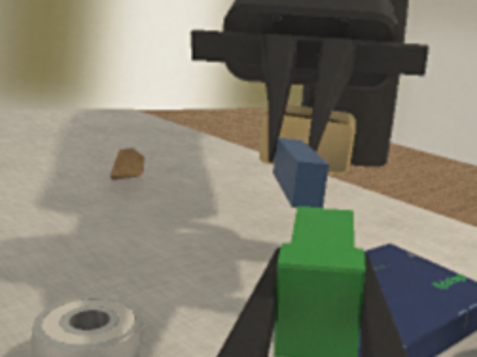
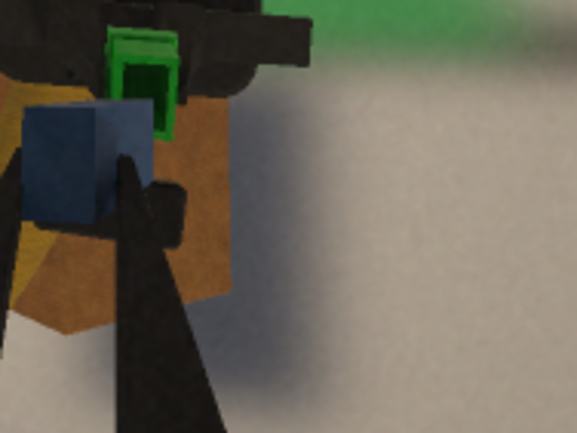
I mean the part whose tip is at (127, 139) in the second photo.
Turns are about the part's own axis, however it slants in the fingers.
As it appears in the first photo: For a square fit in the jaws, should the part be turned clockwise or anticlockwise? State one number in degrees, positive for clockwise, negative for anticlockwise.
-4
